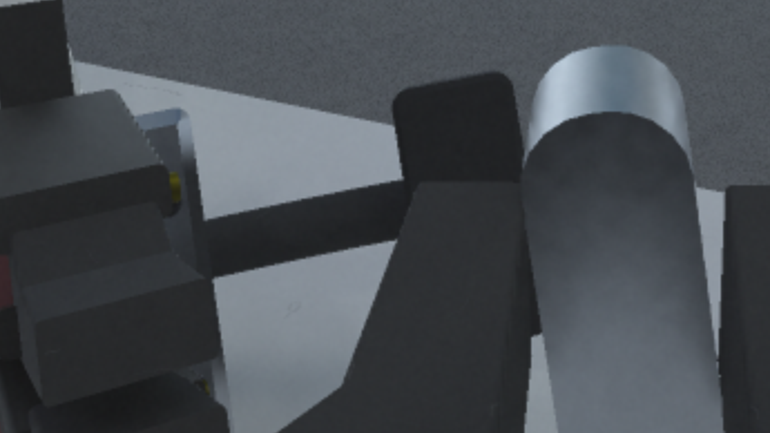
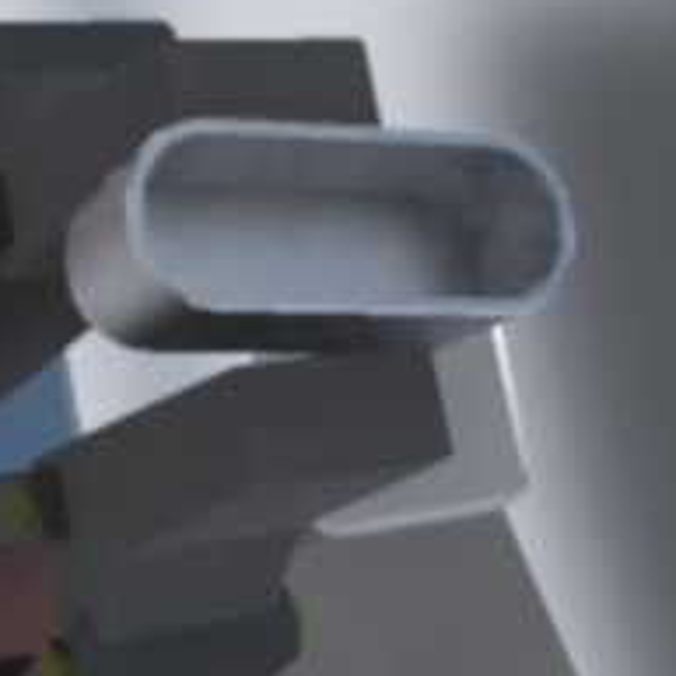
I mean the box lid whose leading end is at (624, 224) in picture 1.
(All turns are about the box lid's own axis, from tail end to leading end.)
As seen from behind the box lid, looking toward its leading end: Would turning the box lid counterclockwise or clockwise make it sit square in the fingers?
clockwise
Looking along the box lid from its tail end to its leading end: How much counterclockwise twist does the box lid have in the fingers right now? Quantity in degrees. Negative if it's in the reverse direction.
7.9
